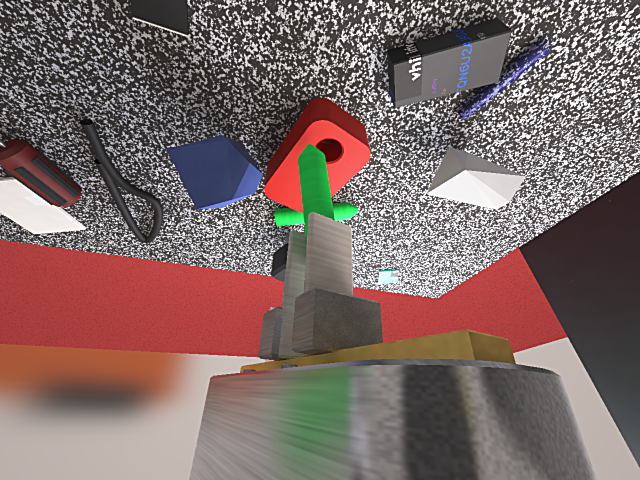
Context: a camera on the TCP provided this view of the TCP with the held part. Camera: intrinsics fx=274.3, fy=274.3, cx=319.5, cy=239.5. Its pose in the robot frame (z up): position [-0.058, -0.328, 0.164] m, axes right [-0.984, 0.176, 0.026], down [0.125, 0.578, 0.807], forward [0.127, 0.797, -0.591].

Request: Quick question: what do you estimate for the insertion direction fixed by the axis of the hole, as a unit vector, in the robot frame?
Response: [0.00, 0.00, -1.00]
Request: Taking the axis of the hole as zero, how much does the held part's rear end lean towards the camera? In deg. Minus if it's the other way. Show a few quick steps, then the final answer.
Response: Tip at (309, 146)
30 mm back along its center line: (315, 192)
If it were straight, that would be at (310, 184)
The difference has a component of 9.9 px farther from the camera
At about 1.51 px/mm, that's 9.9 / 1.51 = 6.6 mm
Its rear end leans asin(6.6 / 30) = 13° that way, so its tip points closer to the camera
Answer: -13
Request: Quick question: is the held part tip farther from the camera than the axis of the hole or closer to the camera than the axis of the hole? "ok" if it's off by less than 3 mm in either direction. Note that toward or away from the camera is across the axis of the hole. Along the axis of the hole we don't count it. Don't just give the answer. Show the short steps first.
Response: Tip at (309, 146), hole at (328, 151)
Gap along the axis ≈ 9.8 mm
Pushed straight in, it lands at (309, 135)
Its miss has a component of 16.5 px closer to the camera
Scale that way ≈ 1.5 px/mm
Offset = 16.5 / 1.5 = 11.0 mm
Answer: closer
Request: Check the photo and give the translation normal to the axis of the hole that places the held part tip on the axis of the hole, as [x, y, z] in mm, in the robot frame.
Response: [-8.8, 12.4, 0.0]
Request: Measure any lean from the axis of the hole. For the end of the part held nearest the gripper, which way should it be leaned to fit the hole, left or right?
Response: left
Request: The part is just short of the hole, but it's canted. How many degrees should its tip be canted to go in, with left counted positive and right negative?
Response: -5°
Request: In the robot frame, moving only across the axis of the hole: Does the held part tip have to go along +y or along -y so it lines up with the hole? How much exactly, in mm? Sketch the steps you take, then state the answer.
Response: Move right ≈ 10.5 mm, along [-0.99, 0.14, 0.00]
Move farther from the camera ≈ 11.0 mm, along [0.14, 0.99, 0.00]
y: 10.5 × 0.14 + 11.0 × 0.99 = 12.4 mm
Answer: 12.4 mm +y
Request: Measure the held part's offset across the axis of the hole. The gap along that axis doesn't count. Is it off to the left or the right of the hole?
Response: left
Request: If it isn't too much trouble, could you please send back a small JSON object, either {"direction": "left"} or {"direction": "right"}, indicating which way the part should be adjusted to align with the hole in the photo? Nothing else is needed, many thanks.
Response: {"direction": "right"}
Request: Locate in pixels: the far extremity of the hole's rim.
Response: (328, 162)
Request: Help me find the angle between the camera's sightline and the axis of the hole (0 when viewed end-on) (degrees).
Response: 36
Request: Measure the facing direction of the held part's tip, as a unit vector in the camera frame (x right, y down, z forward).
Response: [-0.12, -0.91, 0.40]
